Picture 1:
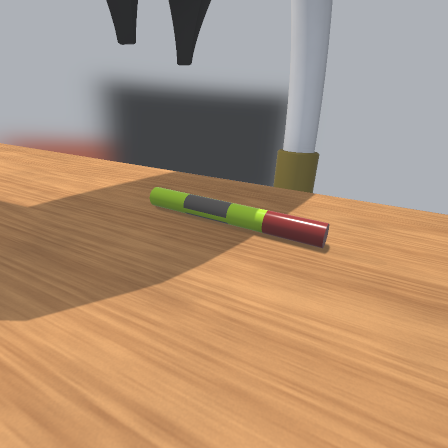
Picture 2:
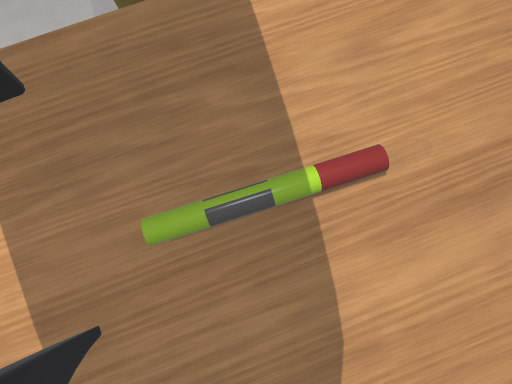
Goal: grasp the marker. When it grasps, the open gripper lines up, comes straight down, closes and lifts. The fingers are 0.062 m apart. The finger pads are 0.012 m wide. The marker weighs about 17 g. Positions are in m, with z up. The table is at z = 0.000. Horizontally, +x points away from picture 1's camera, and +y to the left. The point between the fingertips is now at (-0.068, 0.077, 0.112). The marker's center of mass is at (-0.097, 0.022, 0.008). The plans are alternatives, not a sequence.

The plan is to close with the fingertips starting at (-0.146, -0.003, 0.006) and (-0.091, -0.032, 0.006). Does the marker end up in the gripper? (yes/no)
yes

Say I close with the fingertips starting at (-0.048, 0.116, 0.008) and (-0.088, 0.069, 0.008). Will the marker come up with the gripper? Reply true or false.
false

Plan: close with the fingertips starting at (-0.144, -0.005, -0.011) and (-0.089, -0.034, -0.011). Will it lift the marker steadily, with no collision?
No
